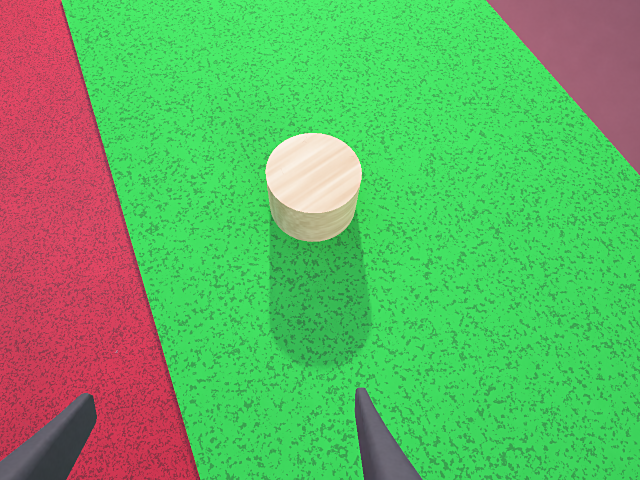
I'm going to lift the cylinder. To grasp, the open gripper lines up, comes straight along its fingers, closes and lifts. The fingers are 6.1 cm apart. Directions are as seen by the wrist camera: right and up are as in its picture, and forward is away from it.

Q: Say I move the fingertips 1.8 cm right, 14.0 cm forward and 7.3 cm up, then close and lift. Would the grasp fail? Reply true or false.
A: false

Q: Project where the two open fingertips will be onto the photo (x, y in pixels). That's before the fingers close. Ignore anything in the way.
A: (257, 176) and (369, 176)

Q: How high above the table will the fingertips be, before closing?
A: 2.9 cm

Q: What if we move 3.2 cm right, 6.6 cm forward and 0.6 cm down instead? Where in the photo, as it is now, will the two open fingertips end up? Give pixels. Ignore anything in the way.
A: (267, 358) and (426, 356)

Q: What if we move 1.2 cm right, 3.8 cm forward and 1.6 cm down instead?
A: (193, 412) and (384, 408)

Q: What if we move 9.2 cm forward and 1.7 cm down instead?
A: (199, 368) and (338, 365)

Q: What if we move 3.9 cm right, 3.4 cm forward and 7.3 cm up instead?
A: (275, 130) and (470, 130)
